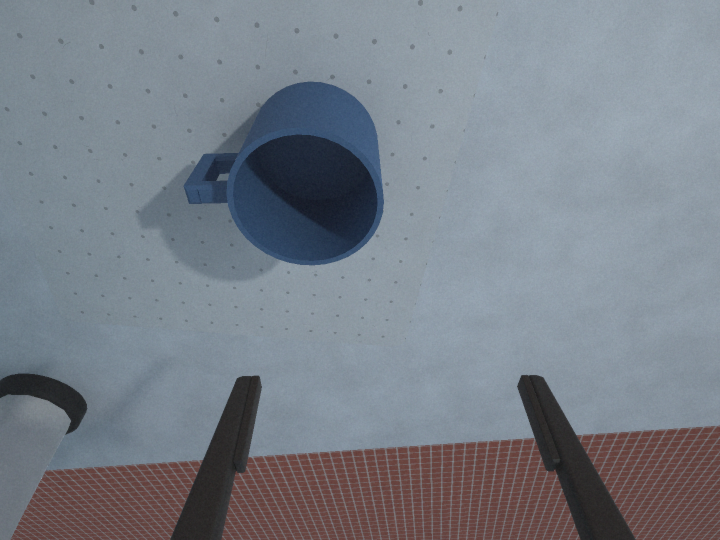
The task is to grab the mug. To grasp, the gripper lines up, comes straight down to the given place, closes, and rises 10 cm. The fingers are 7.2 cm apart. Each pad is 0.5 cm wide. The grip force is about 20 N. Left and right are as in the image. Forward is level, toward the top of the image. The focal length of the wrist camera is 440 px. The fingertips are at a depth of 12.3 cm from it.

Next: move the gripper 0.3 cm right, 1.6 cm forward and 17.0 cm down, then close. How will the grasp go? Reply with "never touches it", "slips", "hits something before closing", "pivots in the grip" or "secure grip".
hits something before closing

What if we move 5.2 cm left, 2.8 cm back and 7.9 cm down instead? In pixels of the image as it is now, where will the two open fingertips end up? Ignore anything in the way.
[184, 277] and [341, 277]

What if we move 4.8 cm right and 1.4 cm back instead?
[429, 409] and [668, 408]

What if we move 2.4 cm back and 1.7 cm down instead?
[279, 383] and [488, 382]

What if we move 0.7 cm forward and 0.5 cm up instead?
[254, 379] and [529, 378]
